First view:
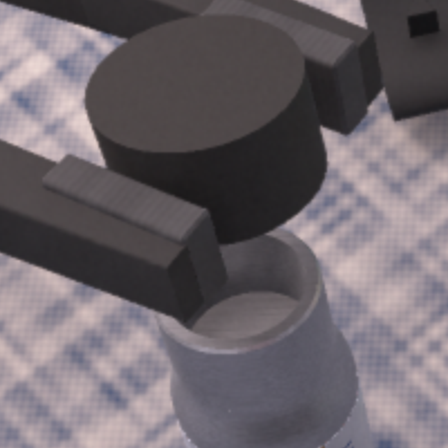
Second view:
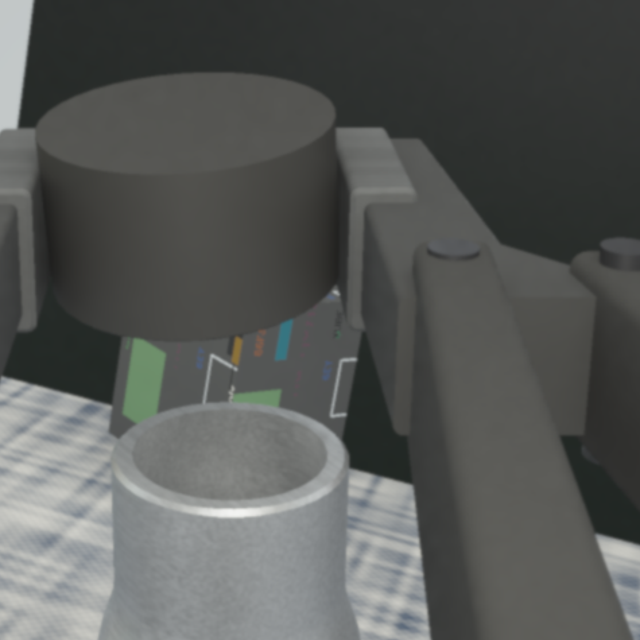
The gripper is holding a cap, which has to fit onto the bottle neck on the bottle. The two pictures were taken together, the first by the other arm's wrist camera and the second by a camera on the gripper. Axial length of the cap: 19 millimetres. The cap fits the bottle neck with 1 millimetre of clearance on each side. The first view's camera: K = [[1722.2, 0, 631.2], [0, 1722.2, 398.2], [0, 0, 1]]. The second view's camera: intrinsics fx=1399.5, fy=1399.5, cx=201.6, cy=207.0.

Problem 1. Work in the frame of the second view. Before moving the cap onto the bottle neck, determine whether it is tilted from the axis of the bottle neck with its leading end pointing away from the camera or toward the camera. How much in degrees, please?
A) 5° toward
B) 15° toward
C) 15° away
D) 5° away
D
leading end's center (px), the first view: (224, 176)
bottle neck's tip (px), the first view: (236, 284)
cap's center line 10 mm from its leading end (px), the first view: (209, 127)
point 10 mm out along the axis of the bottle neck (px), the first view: (224, 245)
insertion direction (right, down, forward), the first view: [0.00, 0.58, 0.81]
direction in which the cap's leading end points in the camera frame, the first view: [0.06, 0.66, 0.75]
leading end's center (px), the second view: (196, 273)
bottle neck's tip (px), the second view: (229, 451)
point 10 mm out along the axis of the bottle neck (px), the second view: (230, 375)
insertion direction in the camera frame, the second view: [0.00, 0.95, 0.30]
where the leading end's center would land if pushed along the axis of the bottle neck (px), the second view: (197, 451)
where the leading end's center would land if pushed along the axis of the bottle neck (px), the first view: (249, 268)
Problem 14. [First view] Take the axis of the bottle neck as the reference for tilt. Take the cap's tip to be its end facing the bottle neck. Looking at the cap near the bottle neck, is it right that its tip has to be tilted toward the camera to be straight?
No
